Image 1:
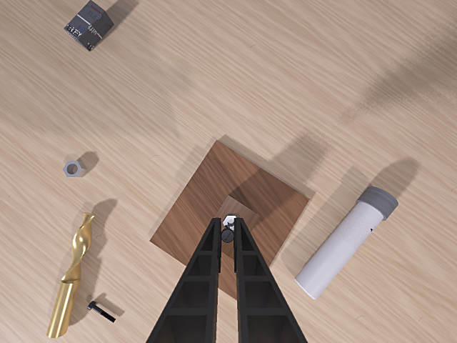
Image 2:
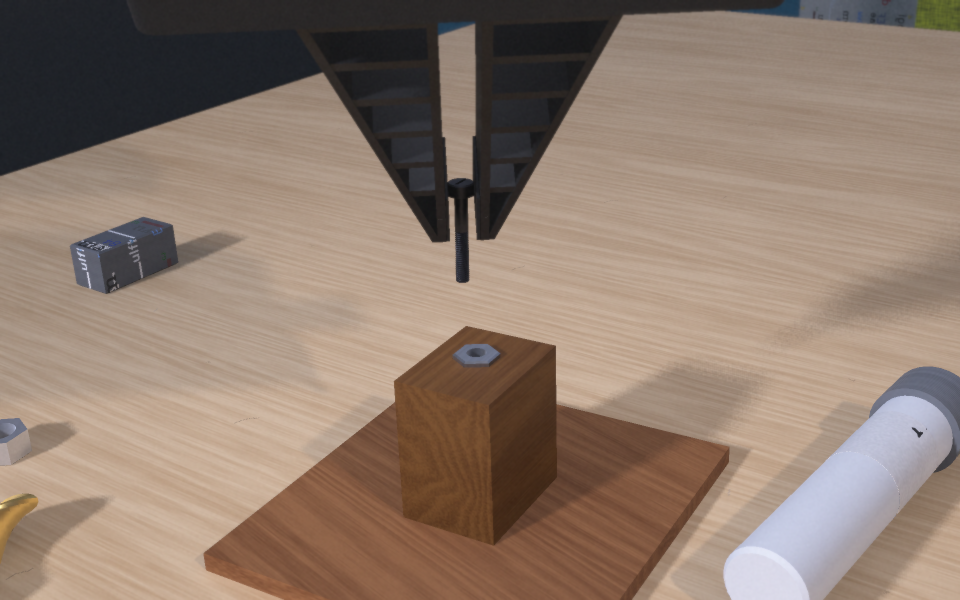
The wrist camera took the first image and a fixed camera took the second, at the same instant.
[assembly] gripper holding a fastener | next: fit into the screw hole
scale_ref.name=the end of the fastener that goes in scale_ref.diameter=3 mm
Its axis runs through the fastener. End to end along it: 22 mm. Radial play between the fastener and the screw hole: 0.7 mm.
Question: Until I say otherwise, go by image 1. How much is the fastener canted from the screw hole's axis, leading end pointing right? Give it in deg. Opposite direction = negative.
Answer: -1
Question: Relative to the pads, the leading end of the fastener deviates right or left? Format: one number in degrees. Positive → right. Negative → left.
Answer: -1
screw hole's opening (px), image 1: (231,222)
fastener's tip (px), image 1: (226,227)
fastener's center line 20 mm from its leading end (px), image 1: (227,234)
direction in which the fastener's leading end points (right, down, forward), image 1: [-0.02, 0.10, 0.99]
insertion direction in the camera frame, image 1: [0.00, 0.10, 0.99]
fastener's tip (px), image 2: (462,280)
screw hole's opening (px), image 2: (476,352)
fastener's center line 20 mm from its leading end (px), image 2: (460,192)
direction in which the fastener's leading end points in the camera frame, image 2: [0.01, 0.91, 0.41]
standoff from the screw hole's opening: 17.5 mm
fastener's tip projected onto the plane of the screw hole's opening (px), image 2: (465,353)
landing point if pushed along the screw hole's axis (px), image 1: (227,222)
